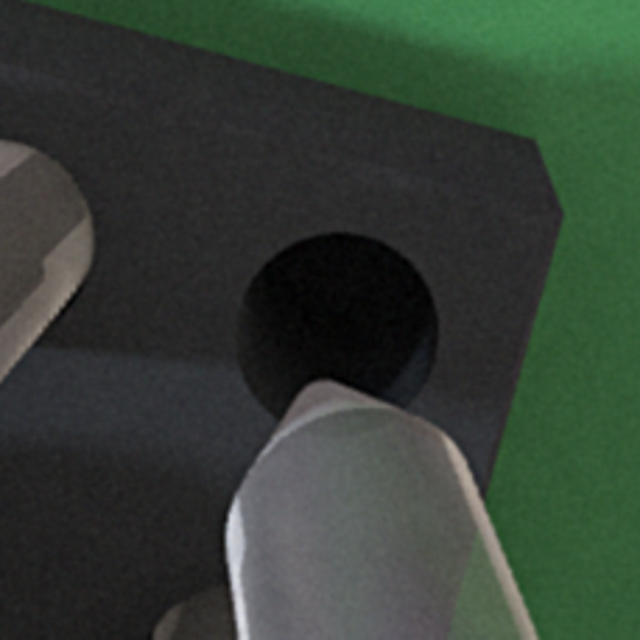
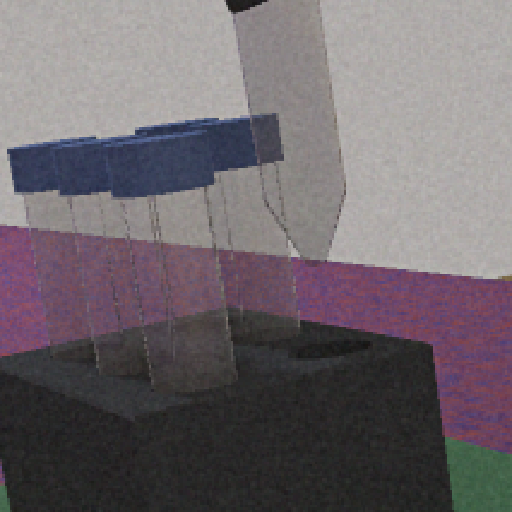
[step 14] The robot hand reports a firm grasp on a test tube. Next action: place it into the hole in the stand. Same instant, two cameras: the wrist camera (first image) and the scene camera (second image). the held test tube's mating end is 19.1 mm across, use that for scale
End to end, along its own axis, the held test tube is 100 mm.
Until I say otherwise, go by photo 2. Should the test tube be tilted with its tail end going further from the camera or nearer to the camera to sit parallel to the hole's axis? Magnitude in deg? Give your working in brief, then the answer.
If it were straight, the test tube would be seen about 82° from end-on
It's seen about 65° from end-on
Its tail end leans 82 - 65 = 17° nearer to the camera, so its tip points further from the camera
Answer: Further, 17°
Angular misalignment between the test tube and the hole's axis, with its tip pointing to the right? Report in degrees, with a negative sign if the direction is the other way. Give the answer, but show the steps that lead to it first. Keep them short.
Tip at (316, 262)
50 mm back along its center line: (283, 58)
If it were straight, that would be at (285, 47)
The difference has a component of 2.7 px to the left
At about 4.45 px/mm, that's 2.7 / 4.45 = 0.6 mm
Its tail end leans asin(0.6 / 50) = 1° that way, so its tip points to the right
Answer: +1
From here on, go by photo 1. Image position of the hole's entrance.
(337, 334)
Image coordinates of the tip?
(321, 406)
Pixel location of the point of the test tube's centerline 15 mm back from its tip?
(348, 506)
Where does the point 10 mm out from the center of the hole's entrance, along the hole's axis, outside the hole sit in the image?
(331, 365)
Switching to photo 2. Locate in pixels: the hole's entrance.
(329, 349)
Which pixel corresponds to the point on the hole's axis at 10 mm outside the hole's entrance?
(324, 308)
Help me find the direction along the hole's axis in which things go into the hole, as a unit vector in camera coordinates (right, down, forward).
[0.13, 0.97, 0.20]
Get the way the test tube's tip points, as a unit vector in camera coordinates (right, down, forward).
[0.12, 0.87, 0.47]
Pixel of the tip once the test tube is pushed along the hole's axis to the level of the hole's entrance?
(328, 349)
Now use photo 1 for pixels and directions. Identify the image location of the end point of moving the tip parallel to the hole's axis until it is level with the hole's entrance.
(335, 337)
